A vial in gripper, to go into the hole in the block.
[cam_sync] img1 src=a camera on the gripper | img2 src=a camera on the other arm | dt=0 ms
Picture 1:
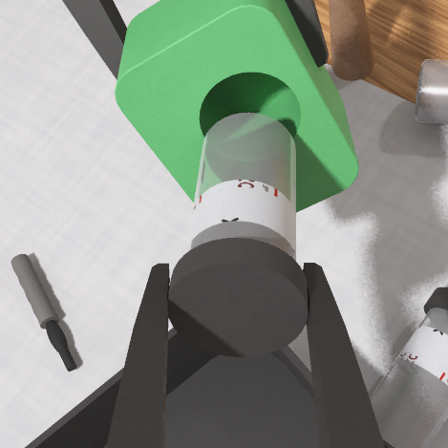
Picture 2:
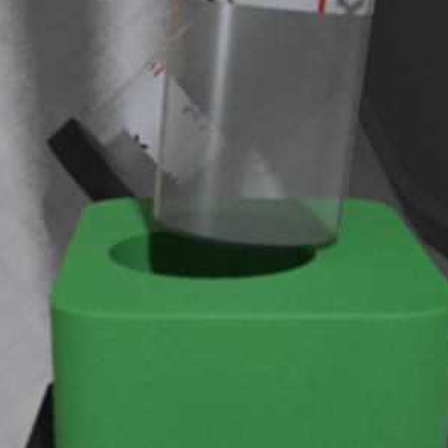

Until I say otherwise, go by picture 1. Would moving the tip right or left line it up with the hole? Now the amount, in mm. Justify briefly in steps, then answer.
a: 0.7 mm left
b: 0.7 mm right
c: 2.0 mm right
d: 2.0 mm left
Tip at (249, 150), hole at (250, 118)
Gap along the axis ≈ 1.1 mm
Pushed straight in, it lands at (248, 147)
Its miss has a component of 2.9 px left
Scale that way ≈ 3.99 px/mm
Offset = 2.9 / 3.99 = 0.7 mm
=> b
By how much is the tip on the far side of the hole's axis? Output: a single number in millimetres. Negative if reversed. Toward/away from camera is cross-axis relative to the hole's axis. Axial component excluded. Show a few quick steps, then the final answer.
Picture 1: tip at (249, 150), hole at (250, 118)
Picture 2: tip at (246, 228), hole at (212, 251)
Let g be the gap along the axis, d the offset away from picture 1's camera, and s the offset to the right in picture 1
s ≈ -0.7 mm
In picture 1 it looks 7.9 mm out along the axis: 0.51 g + 0.86 d = 7.9
In picture 2 it looks 2.9 mm out along the axis: 0.97 g + 0.22 d + 0.1 s = 2.9
Solving: g = 1.1 mm, d = 8.5 mm
=> 8.5
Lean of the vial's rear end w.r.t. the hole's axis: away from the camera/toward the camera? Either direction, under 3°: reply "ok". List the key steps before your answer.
Tip at (249, 150)
50 mm back along its center line: (238, 293)
If it were straight, that would be at (257, 286)
The difference has a component of 7.0 px away from the camera
At about 3.5 px/mm, that's 7.0 / 3.5 = 2.0 mm
Its rear end leans asin(2.0 / 50) = 2° that way, so its tip points toward the camera
=> ok
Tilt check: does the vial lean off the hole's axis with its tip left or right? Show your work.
Tip at (249, 150)
50 mm back along its center line: (238, 293)
If it were straight, that would be at (257, 286)
The difference has a component of 19.9 px left
At about 4.87 px/mm, that's 19.9 / 4.87 = 4.1 mm
Its rear end leans asin(4.1 / 50) = 5° that way, so its tip points right
=> Right
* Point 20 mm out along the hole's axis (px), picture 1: (253, 164)
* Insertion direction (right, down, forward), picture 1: [0.00, -0.68, 0.73]
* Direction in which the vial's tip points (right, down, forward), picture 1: [0.07, -0.71, 0.70]
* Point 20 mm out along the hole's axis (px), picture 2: (213, 81)
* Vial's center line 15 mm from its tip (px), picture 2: (259, 108)
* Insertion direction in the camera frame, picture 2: [0.00, 0.93, 0.37]
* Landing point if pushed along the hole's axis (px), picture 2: (246, 237)
